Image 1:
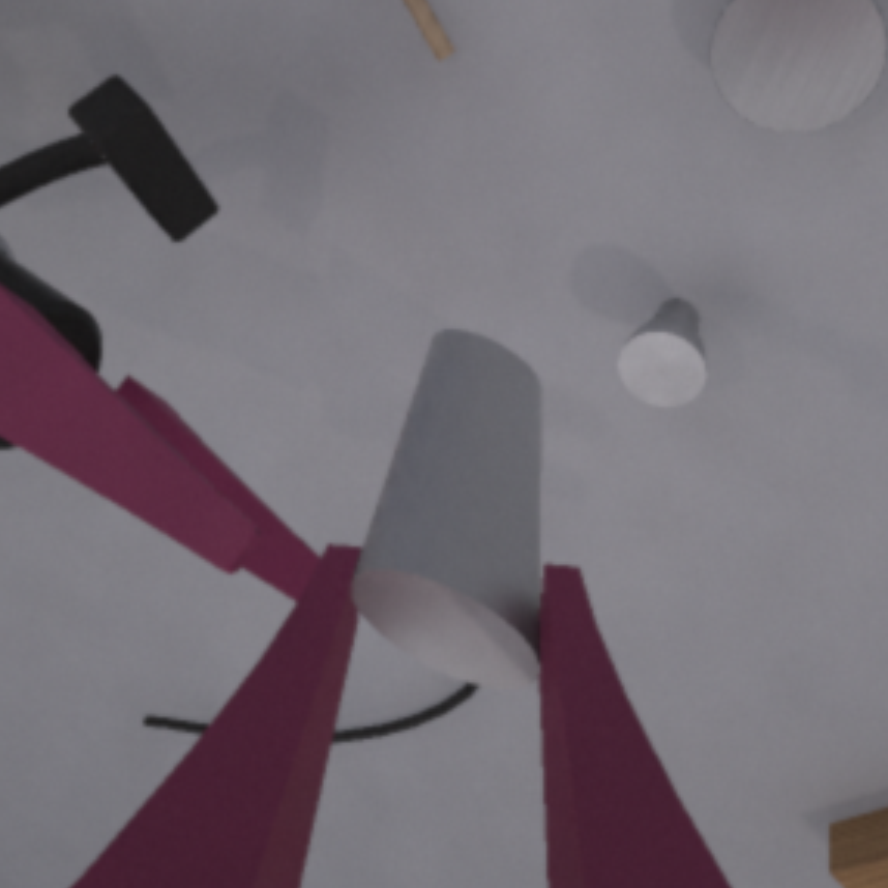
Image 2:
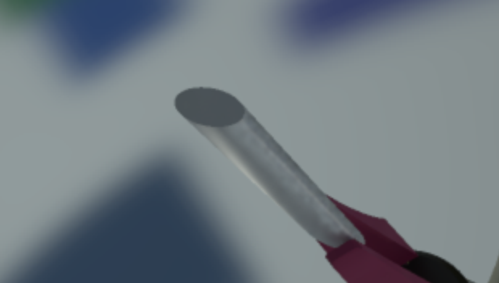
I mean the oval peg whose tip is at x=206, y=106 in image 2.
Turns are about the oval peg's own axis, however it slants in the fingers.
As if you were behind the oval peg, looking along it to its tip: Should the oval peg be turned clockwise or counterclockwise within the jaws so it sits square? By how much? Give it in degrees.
counterclockwise, 25 degrees
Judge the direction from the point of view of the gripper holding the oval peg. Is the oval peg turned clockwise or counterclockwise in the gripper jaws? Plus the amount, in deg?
clockwise, 25 degrees
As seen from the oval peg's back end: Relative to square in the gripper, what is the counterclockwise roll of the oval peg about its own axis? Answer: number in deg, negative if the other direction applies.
-25
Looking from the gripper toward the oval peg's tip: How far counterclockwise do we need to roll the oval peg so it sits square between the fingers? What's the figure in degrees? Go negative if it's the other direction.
25
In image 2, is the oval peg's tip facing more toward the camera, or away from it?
toward
